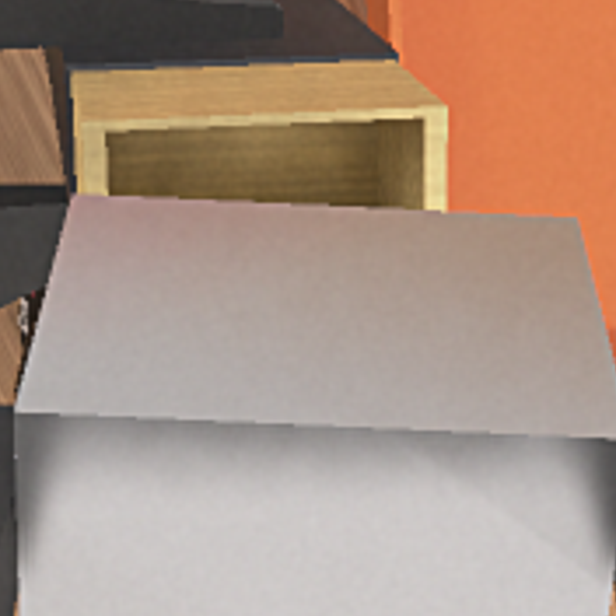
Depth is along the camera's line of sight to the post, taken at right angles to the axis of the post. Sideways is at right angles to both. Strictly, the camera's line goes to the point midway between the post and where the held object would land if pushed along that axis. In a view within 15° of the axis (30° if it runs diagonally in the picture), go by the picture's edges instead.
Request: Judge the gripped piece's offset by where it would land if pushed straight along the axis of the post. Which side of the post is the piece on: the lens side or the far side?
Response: the far side
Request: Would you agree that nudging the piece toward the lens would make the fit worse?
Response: No
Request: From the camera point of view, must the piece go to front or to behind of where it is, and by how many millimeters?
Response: To front, 2.6 mm
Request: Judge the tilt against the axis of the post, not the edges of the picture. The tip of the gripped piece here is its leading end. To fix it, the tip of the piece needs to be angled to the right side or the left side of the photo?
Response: It needs to be angled to the left side.
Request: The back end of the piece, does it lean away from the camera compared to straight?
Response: Yes
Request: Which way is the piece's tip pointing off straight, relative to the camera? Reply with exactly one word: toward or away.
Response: toward
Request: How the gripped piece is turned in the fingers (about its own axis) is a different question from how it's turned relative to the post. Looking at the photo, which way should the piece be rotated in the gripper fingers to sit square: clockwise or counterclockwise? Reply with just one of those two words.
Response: counterclockwise
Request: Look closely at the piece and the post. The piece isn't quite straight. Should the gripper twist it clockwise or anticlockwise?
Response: anticlockwise
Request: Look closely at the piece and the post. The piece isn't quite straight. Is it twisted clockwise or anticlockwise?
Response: clockwise
